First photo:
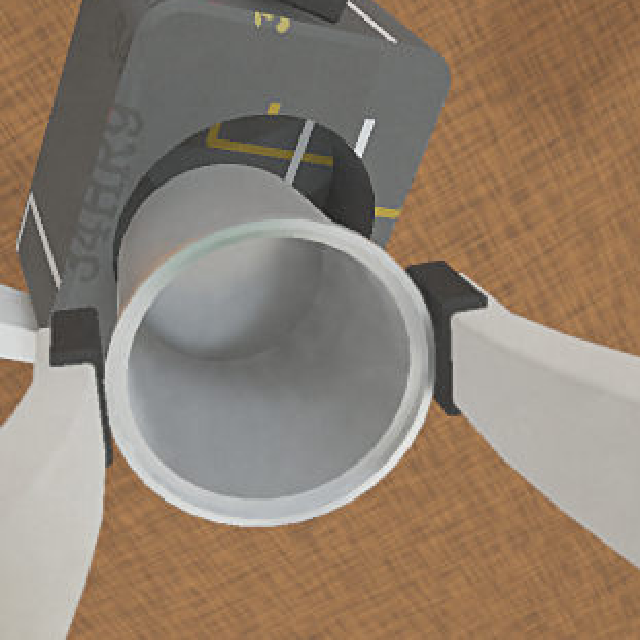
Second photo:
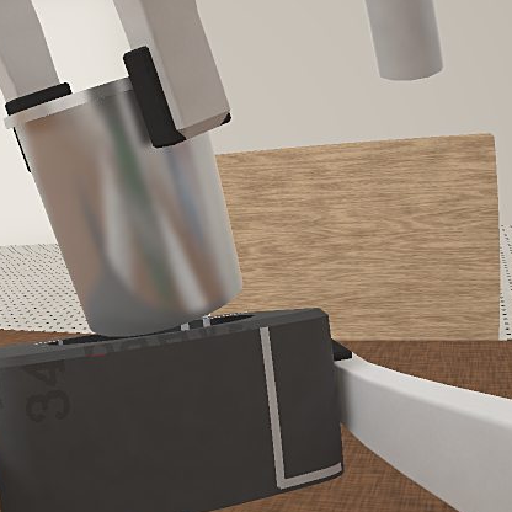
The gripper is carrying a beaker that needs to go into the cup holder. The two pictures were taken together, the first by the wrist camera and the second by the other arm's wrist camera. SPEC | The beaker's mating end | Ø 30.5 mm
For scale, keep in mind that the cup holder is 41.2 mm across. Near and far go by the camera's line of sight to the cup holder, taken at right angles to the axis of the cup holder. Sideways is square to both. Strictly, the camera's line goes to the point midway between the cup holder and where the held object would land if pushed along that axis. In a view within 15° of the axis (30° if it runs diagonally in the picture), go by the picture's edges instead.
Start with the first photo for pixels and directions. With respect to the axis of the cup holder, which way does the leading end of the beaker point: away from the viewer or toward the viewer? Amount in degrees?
19 degrees away
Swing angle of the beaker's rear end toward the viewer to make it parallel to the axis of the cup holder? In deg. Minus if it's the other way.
-19
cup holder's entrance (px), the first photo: x=248, y=239
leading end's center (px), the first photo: x=224, y=267
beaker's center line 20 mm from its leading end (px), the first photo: x=244, y=314
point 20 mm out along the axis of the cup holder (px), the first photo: x=295, y=315
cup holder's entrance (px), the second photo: x=150, y=329
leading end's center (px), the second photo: x=165, y=302
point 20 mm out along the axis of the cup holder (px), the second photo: x=136, y=229
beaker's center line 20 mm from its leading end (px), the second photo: x=135, y=202
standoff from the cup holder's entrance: 5 mm
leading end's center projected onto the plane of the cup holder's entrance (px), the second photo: x=168, y=328
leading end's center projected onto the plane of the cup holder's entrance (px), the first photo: x=213, y=249
